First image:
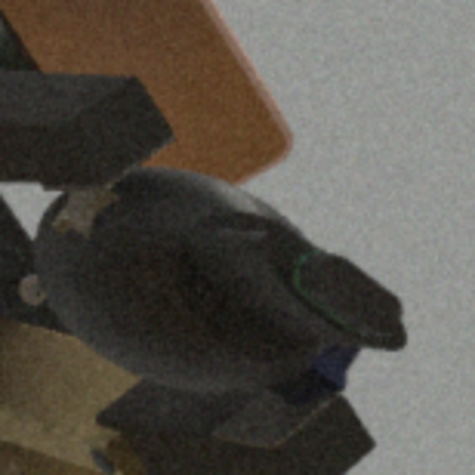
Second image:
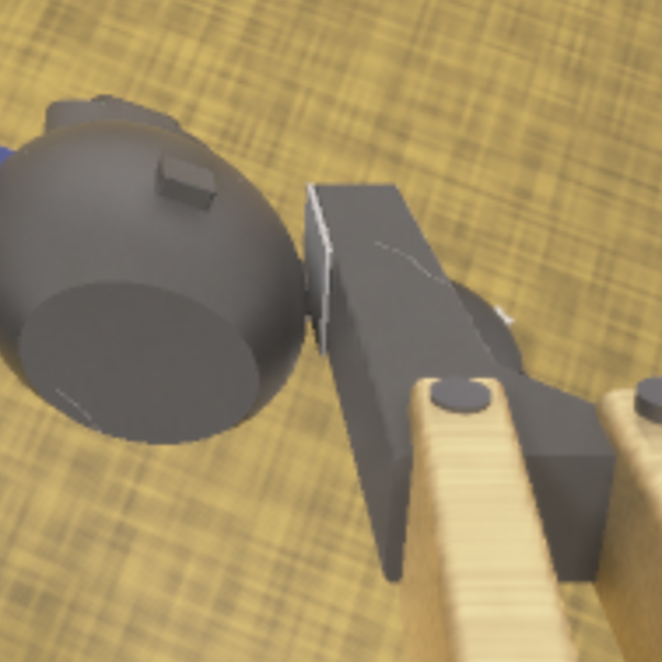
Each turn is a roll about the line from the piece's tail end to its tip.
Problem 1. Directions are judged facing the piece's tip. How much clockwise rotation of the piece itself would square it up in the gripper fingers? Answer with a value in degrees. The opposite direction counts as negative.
+20

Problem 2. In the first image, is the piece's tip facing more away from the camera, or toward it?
toward
